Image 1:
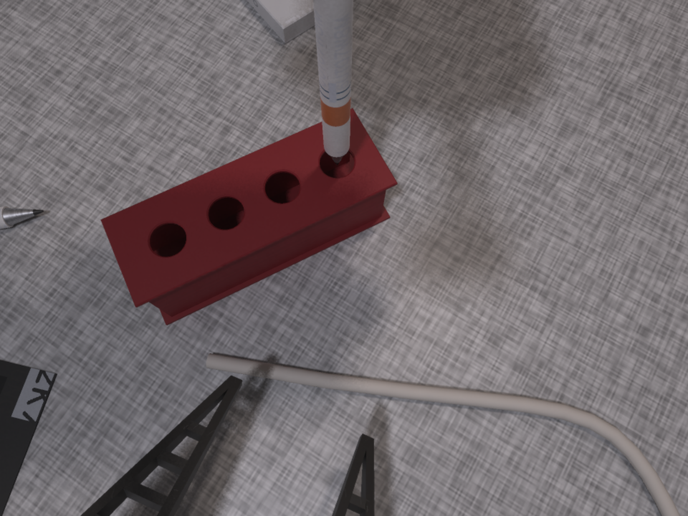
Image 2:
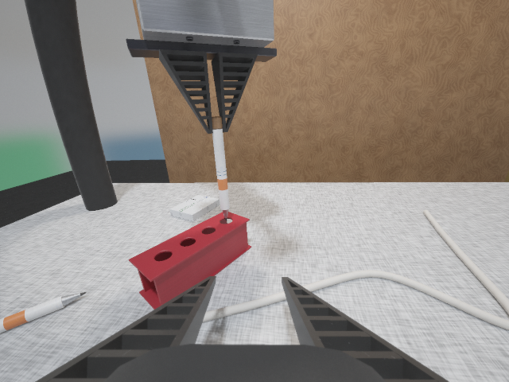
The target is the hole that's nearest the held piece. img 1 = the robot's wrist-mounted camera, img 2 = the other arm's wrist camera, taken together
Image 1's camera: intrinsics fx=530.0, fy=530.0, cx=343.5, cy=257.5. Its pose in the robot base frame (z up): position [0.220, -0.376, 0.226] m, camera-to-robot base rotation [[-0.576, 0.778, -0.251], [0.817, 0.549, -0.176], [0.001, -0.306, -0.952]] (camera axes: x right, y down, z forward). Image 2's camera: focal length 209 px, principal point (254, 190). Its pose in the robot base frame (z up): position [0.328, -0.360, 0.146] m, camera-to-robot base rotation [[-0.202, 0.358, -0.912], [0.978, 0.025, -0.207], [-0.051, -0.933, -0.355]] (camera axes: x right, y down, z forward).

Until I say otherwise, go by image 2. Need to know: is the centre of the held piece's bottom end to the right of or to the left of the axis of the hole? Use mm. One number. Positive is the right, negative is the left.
0.4
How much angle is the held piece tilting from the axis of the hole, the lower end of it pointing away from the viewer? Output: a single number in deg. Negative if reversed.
1.9
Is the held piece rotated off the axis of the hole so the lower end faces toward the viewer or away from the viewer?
away
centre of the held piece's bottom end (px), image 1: (337, 163)
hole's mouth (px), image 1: (336, 161)
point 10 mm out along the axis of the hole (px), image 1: (336, 148)
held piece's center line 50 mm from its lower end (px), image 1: (335, 91)
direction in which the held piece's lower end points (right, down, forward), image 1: [0.00, 0.27, 0.96]
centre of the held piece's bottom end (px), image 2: (226, 220)
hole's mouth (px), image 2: (226, 220)
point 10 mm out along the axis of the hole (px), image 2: (225, 212)
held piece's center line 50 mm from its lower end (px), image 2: (221, 176)
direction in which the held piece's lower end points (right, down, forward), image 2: [0.04, 0.92, 0.38]
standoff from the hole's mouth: 0.2 mm
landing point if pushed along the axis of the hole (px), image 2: (226, 220)
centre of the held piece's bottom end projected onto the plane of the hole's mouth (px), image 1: (337, 164)
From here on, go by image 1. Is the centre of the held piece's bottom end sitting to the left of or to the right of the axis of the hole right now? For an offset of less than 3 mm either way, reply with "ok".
ok
